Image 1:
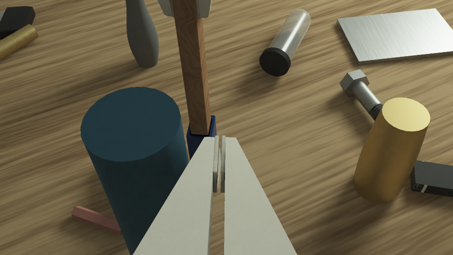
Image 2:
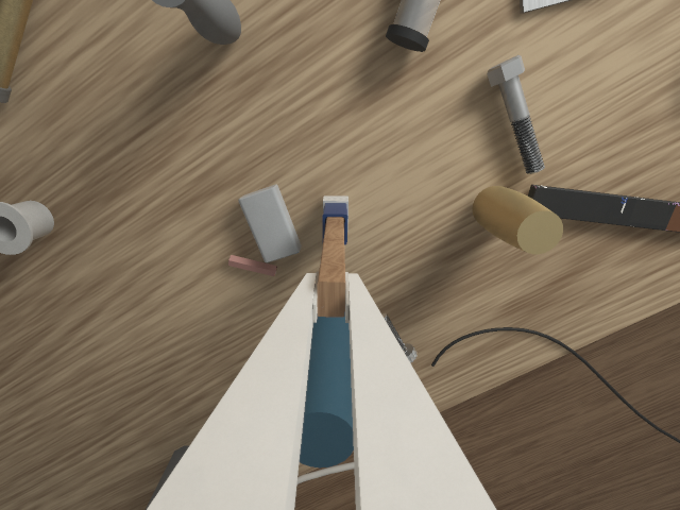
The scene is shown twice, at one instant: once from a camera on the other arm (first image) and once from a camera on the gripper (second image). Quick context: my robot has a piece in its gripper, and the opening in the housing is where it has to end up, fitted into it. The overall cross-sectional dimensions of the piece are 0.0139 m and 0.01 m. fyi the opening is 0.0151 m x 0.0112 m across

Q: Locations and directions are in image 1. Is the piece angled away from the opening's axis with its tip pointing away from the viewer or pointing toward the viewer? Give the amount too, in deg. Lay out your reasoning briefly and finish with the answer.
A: If it were straight, the piece would be seen about 41° from end-on
It's seen about 41° from end-on
Its rear end leans 41 - 41 = 0°
Final answer: 0 degrees
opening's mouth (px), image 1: (201,126)
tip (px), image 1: (201,125)
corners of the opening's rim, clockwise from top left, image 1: (193,116), (212,117), (208,136), (189,135)
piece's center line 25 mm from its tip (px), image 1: (197,95)
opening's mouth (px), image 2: (334,229)
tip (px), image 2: (335,228)
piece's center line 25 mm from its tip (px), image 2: (334,241)
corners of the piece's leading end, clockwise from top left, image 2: (326,217), (343,217), (343,240), (326,239)
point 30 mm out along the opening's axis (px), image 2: (334,245)
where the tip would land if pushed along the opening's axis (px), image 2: (335,228)
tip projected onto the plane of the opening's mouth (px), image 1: (201,125)
